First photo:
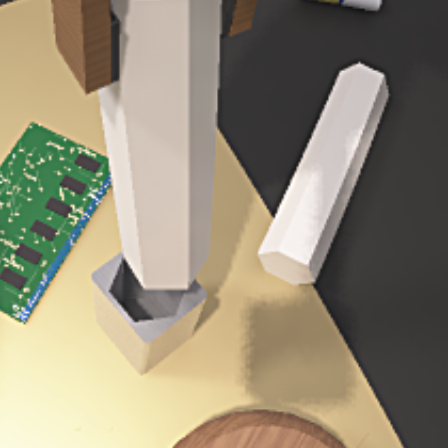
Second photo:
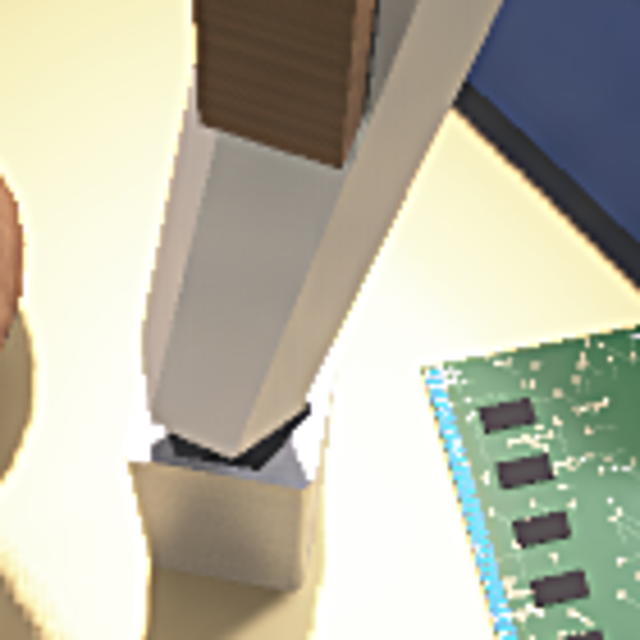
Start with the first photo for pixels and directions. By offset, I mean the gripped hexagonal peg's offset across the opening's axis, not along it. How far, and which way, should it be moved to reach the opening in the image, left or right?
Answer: 4.4 mm left
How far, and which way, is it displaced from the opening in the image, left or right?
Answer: 4.4 mm right
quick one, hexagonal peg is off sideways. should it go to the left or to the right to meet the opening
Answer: to the left
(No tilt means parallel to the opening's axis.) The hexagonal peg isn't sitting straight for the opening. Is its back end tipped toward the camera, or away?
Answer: Away
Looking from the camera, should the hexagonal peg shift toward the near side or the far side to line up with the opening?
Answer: Near side
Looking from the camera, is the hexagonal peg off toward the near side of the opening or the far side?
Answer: Far side
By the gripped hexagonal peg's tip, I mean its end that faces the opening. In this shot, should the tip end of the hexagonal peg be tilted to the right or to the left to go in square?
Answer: It should be tilted to the left.
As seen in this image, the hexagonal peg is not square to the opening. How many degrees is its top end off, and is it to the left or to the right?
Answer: 6 degrees, to the left
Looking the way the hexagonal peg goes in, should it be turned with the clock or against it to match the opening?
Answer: Against it
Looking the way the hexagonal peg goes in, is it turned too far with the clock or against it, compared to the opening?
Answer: With it
